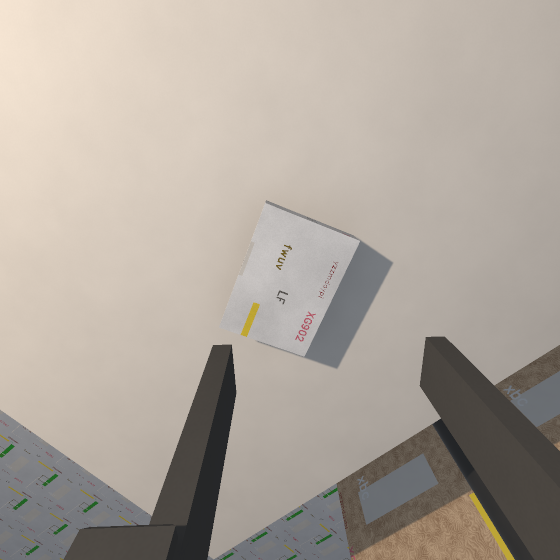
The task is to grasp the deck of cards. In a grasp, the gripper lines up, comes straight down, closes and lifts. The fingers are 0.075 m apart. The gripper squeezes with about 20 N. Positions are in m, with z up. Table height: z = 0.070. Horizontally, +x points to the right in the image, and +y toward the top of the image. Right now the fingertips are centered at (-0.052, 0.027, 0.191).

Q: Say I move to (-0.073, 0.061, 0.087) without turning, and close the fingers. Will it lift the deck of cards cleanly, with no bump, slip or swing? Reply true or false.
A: false

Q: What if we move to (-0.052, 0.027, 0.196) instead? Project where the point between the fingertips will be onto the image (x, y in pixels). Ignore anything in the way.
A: (329, 369)

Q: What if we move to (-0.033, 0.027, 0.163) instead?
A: (357, 330)

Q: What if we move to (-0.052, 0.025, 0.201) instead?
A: (331, 381)

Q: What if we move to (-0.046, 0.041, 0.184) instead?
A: (341, 322)

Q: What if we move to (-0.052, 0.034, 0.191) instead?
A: (328, 347)

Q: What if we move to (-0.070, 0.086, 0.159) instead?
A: (280, 204)

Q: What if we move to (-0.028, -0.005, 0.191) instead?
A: (377, 424)
